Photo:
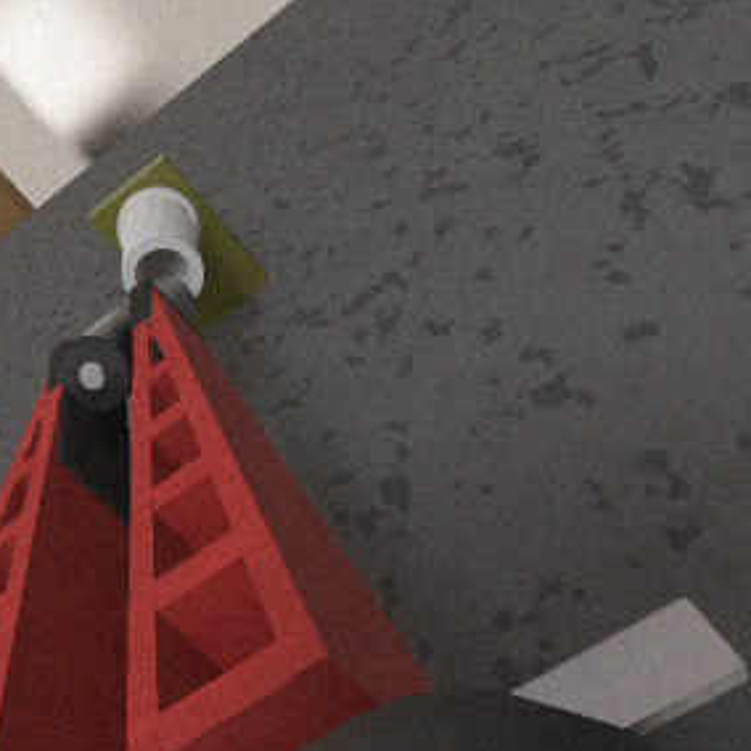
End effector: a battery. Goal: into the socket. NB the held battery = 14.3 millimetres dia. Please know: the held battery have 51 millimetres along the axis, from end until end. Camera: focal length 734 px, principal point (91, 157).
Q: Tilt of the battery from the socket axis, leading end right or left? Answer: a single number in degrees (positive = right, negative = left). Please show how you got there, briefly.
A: Leading end at (168, 305)
50 mm back along its center line: (94, 374)
If it were straight, that would be at (181, 427)
The difference has a component of 81.8 px left
At about 5.55 px/mm, that's 81.8 / 5.55 = 14.7 mm
Its back end leans asin(14.7 / 50) = 17° that way, so its leading end points right
Answer: 17

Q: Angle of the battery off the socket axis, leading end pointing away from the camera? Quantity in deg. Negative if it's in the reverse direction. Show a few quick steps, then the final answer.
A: Leading end at (168, 305)
50 mm back along its center line: (94, 374)
If it were straight, that would be at (181, 427)
The difference has a component of 49.2 px toward the camera
At about 4.96 px/mm, that's 49.2 / 4.96 = 9.9 mm
Its back end leans asin(9.9 / 50) = 11° that way, so its leading end points away from the camera
Answer: 11

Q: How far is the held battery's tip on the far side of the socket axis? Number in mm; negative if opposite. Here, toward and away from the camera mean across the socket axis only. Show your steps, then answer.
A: Leading end at (168, 305), socket at (162, 274)
Gap along the axis ≈ 12.2 mm
Pushed straight in, it lands at (166, 284)
Its miss has a component of 10.1 px away from the camera
Scale that way ≈ 3.57 px/mm
Offset = 10.1 / 3.57 = 2.8 mm
Answer: 2.8

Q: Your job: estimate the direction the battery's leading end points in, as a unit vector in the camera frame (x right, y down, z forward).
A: [0.37, -0.07, 0.93]

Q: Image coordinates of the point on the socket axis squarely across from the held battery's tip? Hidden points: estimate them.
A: (164, 294)

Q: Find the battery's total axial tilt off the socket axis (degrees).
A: 21
